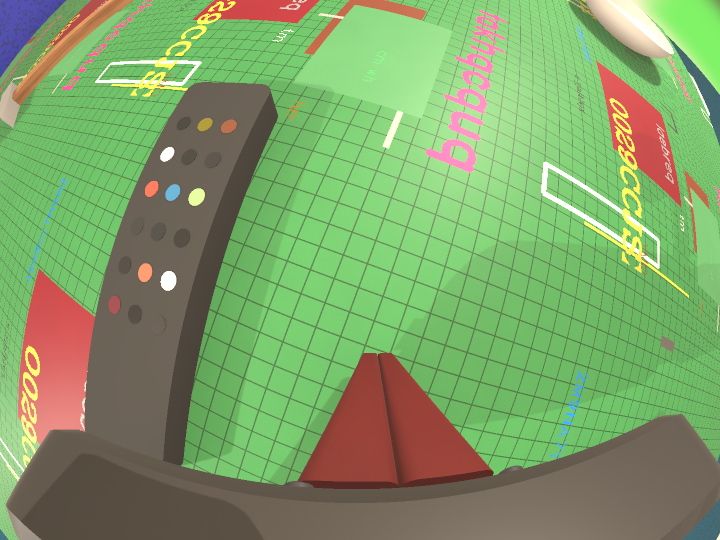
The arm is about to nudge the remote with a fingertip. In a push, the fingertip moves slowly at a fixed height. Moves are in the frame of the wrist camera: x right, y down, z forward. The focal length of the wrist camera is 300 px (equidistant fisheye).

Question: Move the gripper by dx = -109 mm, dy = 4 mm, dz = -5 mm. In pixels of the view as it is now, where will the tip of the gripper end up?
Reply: (112, 348)

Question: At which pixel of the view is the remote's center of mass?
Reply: (161, 266)

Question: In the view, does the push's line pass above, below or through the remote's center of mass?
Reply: Below it

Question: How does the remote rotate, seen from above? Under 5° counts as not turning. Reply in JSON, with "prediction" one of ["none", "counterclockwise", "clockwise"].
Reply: {"prediction": "clockwise"}
